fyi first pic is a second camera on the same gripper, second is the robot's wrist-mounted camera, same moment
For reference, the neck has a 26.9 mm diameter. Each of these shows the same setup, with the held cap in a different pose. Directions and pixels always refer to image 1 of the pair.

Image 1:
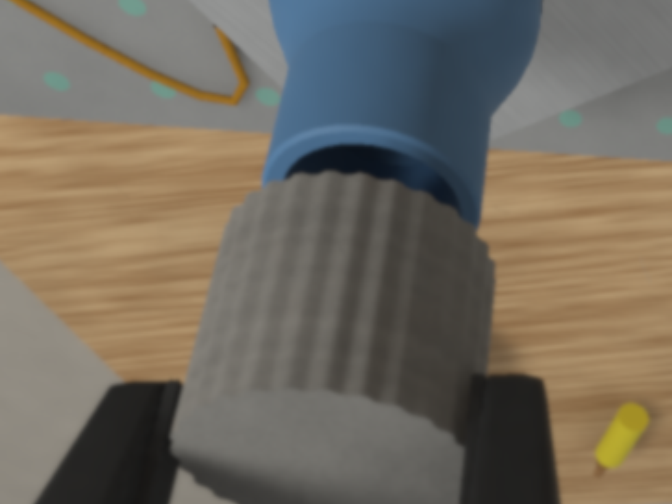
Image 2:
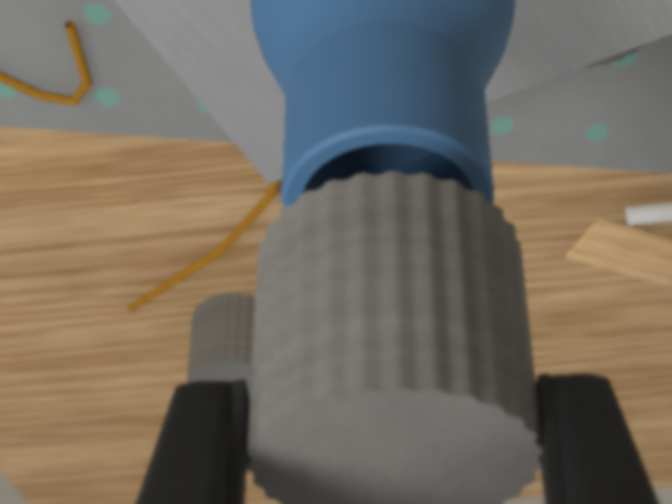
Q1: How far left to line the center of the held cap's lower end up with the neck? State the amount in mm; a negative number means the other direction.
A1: 0.0
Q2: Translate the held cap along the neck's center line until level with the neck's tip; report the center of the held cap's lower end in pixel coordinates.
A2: (373, 206)

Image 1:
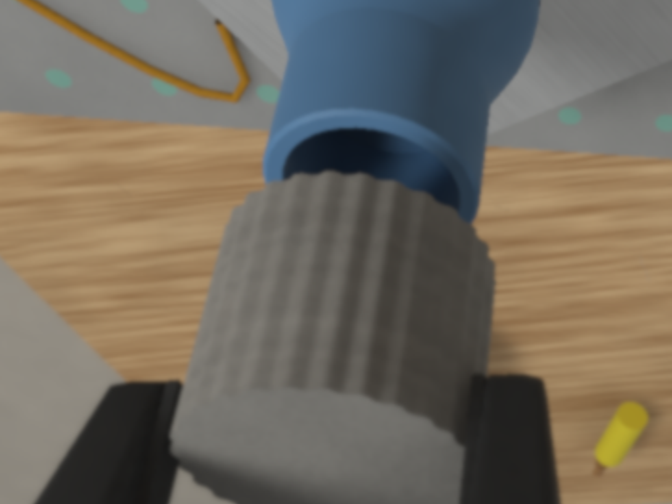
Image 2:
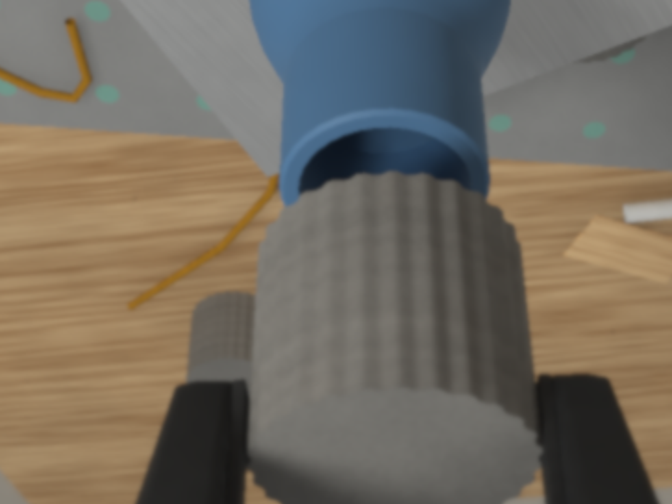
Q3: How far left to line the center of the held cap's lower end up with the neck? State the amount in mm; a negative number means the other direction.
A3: 0.4
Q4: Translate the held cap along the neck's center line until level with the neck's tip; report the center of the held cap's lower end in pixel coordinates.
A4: (375, 192)

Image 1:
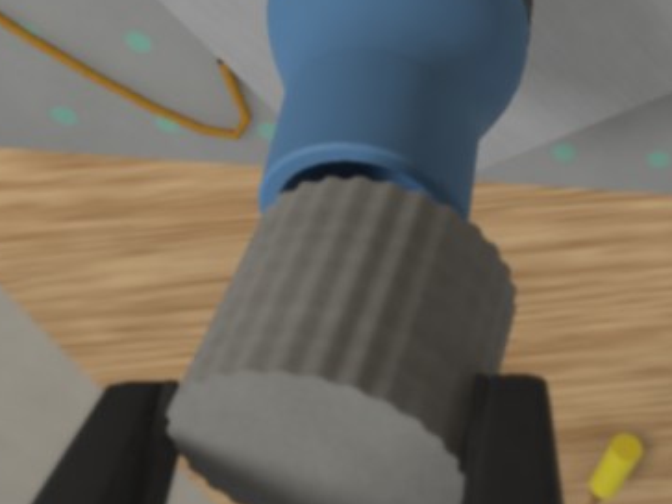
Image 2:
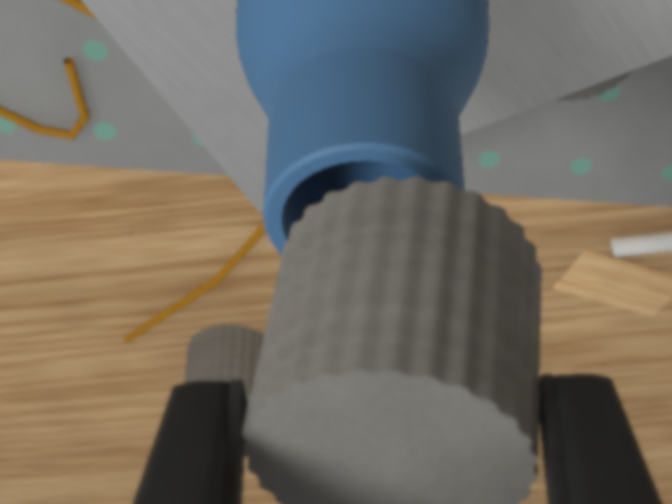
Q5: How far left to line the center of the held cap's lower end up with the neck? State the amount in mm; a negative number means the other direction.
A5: 4.1
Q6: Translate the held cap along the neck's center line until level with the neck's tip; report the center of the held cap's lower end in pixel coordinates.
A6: (400, 203)
